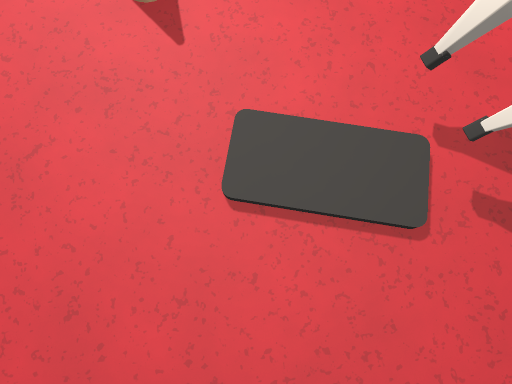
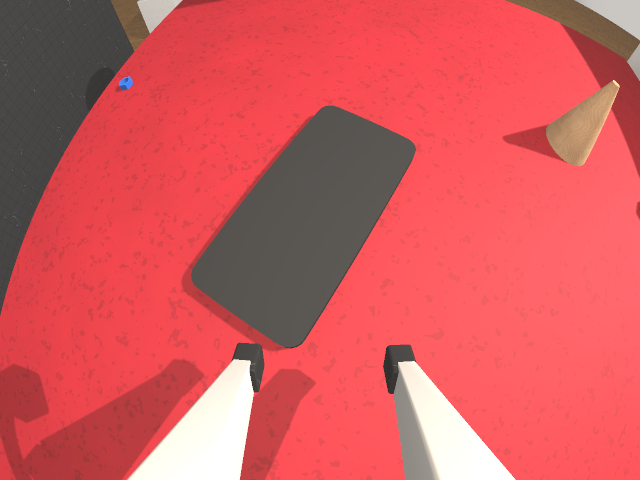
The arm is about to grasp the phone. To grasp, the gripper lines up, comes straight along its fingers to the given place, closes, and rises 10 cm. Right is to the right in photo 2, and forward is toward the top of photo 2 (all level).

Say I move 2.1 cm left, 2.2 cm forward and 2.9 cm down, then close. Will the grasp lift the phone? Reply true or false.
false

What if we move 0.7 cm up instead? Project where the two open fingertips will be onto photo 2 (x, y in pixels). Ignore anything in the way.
(260, 354) and (388, 356)

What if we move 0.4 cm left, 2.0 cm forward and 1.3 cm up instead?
(247, 301) and (377, 303)
